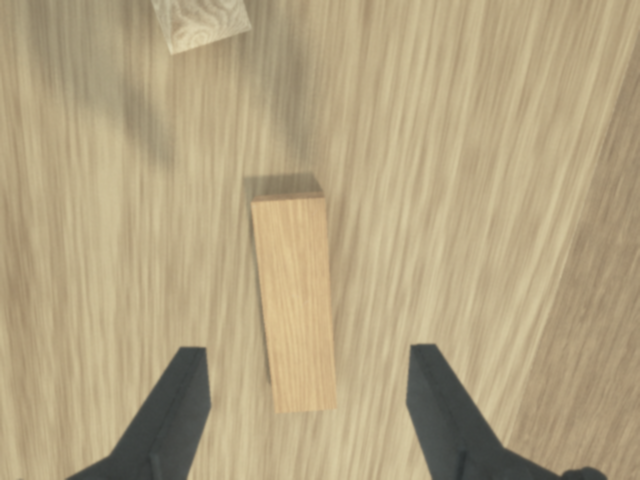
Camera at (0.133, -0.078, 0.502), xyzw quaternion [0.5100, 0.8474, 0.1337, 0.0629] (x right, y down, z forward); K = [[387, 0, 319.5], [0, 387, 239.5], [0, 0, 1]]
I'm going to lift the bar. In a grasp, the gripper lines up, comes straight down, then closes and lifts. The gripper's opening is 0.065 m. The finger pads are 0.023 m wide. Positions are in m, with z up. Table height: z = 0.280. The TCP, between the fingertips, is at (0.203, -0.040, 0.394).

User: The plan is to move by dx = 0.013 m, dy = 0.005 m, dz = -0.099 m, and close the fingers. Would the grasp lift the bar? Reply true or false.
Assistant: true

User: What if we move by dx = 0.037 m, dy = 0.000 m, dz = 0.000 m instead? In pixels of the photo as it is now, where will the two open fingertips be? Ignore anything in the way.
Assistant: (166, 457) and (352, 453)
